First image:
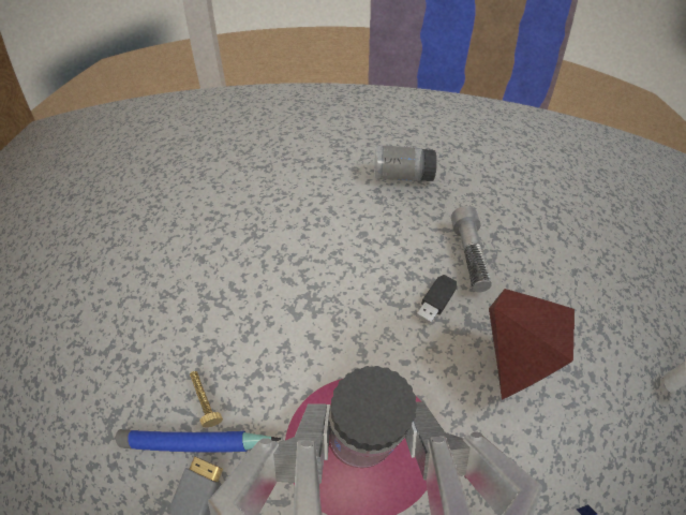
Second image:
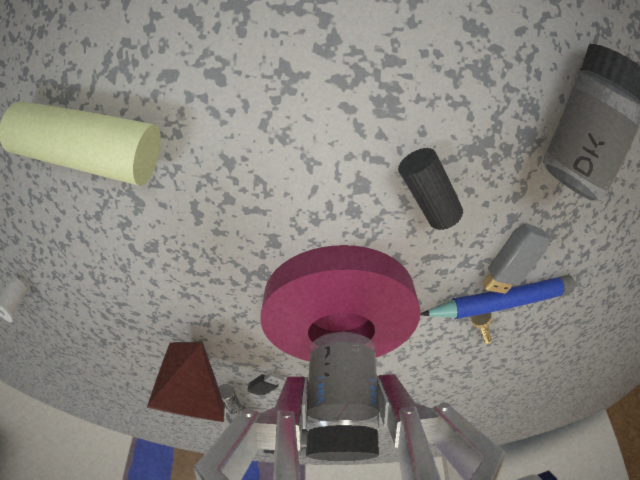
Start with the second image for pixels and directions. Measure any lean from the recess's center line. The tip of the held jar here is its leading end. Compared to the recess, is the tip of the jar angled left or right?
Right.
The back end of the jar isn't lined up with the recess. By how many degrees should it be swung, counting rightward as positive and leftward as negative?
+2°
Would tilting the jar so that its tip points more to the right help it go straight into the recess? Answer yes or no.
no
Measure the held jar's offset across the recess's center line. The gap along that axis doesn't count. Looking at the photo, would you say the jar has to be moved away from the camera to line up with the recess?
Yes
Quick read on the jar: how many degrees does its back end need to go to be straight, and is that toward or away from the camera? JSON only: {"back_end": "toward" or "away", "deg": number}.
{"back_end": "toward", "deg": 3}
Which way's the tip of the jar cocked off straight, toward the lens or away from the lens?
Toward
